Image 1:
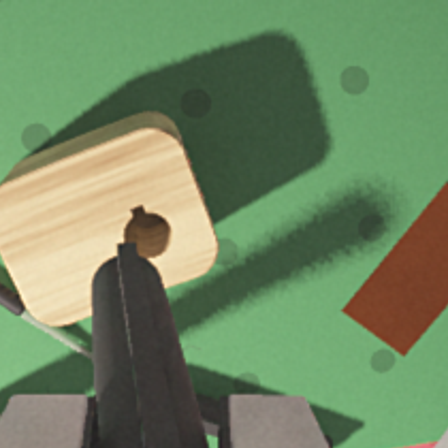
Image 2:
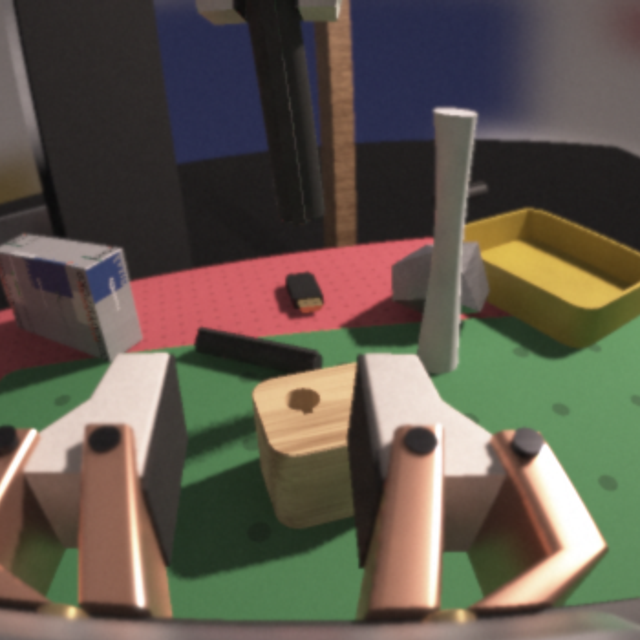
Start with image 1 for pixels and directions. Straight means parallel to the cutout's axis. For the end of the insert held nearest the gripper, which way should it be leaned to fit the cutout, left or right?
left
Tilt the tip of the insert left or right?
Right
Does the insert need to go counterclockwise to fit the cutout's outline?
Yes
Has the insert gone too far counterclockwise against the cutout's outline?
No
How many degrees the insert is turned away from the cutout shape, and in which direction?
20° clockwise
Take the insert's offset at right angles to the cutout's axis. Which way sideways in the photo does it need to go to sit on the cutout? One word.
right
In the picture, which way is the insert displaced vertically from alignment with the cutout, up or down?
Up
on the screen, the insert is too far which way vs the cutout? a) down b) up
b
